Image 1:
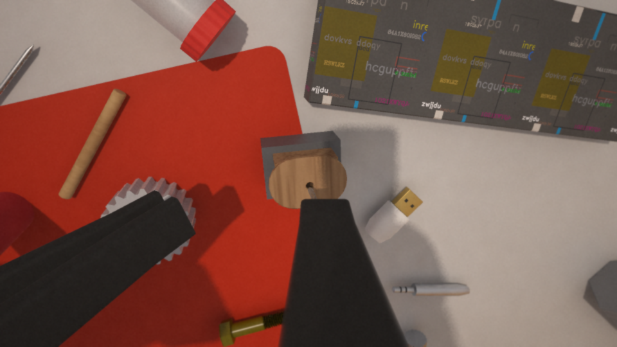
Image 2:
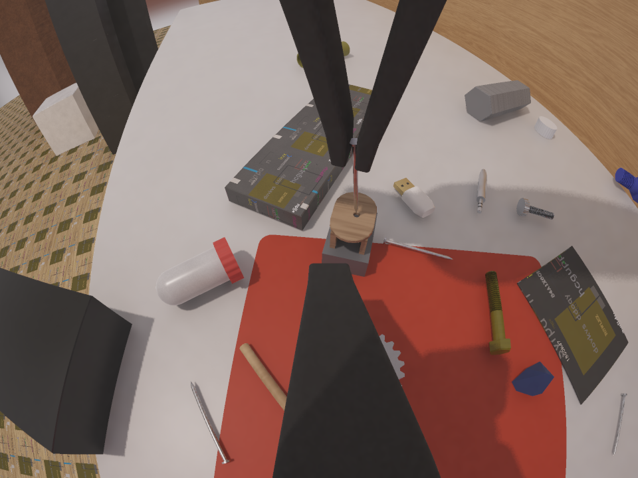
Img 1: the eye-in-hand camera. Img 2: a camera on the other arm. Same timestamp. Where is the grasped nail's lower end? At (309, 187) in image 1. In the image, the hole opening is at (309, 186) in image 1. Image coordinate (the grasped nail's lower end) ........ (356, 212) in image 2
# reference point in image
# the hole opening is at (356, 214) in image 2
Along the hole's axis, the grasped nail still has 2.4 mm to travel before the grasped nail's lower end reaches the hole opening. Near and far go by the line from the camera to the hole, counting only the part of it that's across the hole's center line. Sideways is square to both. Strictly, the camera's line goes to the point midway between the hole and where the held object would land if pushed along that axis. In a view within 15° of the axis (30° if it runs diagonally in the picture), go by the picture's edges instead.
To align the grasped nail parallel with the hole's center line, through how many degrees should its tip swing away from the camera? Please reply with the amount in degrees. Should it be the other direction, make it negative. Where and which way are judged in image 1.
-6
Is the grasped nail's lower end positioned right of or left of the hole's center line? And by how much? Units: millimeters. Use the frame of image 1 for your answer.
left, 0.4 mm
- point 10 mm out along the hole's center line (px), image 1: (313, 195)
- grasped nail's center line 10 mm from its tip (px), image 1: (312, 195)
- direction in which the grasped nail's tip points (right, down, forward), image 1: [-0.13, -0.25, 0.96]
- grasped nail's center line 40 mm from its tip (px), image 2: (354, 153)
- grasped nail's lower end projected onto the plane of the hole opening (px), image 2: (355, 215)
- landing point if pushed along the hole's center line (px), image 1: (308, 185)
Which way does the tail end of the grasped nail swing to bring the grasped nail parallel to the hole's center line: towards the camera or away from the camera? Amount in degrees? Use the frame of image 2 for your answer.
away, 1 degree
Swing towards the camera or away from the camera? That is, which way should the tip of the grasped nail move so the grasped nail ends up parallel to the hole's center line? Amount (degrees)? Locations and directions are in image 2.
towards, 1 degree
